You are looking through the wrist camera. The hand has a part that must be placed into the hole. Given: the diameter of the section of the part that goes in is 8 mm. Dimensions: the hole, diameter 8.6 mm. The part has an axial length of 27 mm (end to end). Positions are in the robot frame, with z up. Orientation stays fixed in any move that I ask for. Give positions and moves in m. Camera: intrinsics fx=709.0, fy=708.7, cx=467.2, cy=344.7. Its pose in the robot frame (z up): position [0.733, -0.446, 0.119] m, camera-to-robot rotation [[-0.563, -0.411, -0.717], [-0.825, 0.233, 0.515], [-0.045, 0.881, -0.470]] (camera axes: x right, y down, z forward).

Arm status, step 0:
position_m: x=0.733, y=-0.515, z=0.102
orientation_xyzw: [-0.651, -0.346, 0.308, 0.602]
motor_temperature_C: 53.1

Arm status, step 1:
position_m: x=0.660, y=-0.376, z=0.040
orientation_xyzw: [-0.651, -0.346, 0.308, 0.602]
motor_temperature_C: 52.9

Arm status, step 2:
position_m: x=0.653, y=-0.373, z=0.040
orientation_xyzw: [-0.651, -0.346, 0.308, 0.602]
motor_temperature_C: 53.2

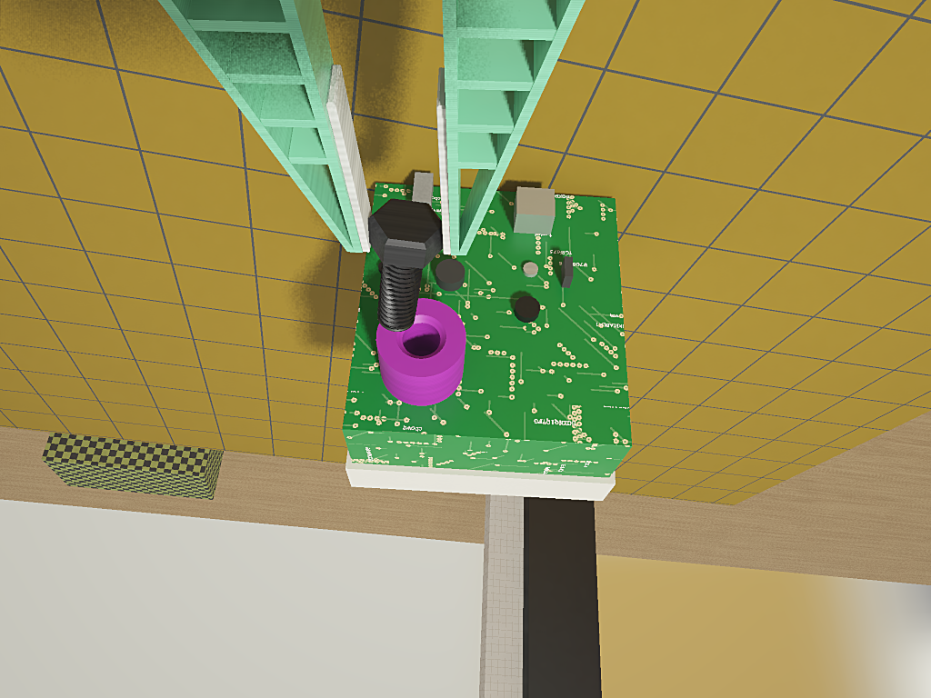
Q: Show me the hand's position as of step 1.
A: x=0.660, y=-0.376, z=0.040

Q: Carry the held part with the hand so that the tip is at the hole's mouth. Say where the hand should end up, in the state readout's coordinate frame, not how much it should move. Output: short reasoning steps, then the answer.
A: Now at x=0.653, y=-0.373, z=0.040
Move by x=-0.013, y=0.003, z=-0.003
x: 0.653 - 0.013 = 0.640
y: -0.373 + 0.003 = -0.370
z: 0.040 - 0.003 = 0.037
Answer: x=0.640, y=-0.370, z=0.037
